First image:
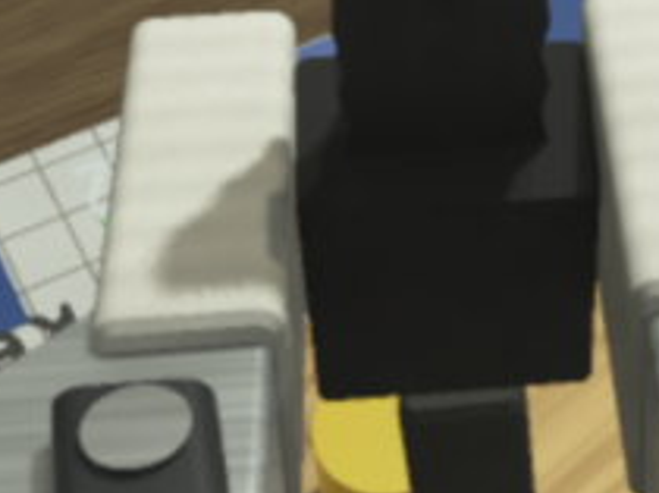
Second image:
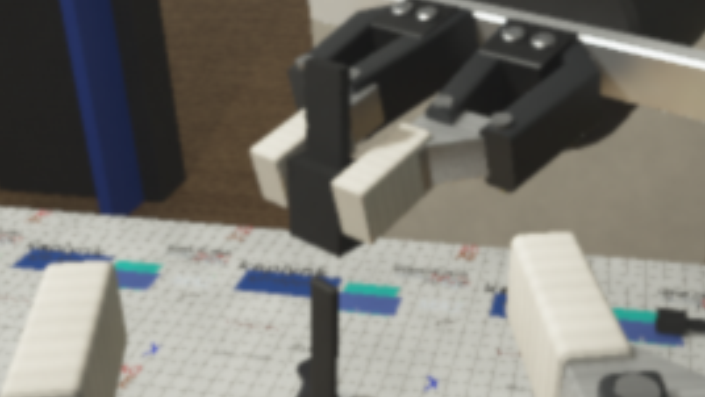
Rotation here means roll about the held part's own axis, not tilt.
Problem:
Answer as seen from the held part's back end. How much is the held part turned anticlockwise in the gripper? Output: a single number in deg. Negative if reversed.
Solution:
0
